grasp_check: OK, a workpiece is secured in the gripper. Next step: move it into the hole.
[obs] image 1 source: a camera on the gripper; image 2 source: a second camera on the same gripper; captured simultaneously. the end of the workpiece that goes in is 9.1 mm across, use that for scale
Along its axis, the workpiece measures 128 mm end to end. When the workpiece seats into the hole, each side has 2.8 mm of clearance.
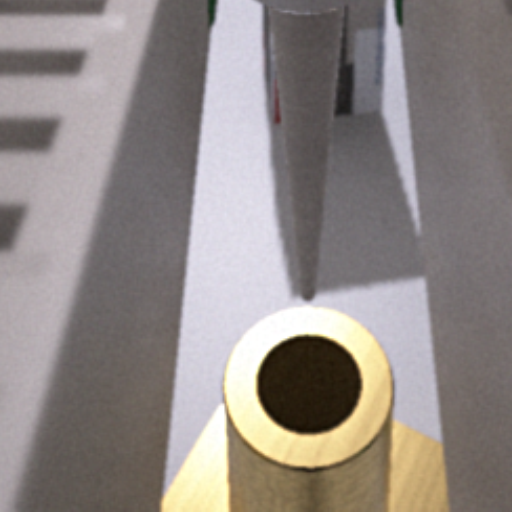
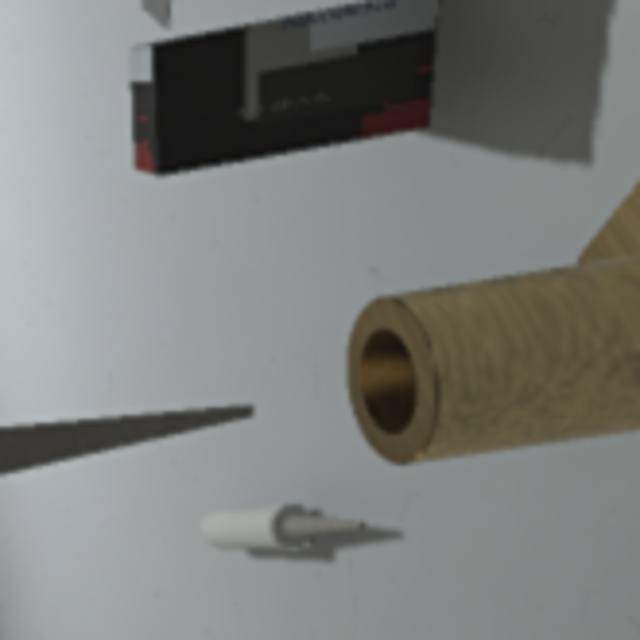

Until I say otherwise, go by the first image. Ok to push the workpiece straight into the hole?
Yes. It's lined up and straight, so slide it straight in.
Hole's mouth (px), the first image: (308,381)
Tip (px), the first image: (308,295)
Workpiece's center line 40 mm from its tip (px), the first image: (306,44)
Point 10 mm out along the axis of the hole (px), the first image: (308,330)
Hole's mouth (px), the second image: (387,382)
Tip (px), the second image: (252,410)
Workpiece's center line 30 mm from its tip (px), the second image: (33,445)
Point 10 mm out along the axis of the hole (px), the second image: (311,393)
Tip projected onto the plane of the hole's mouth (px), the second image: (393,388)
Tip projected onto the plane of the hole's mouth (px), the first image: (307,394)

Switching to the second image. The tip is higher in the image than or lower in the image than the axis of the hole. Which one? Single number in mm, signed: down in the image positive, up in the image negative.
+1.1
